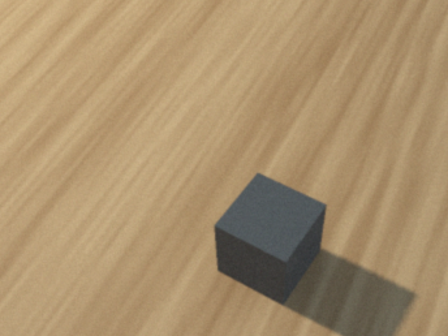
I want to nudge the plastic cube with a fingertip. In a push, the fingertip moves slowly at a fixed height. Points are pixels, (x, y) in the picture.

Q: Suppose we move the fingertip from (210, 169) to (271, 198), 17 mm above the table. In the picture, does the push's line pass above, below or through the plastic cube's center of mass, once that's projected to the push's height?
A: Above it

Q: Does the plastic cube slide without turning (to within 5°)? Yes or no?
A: No
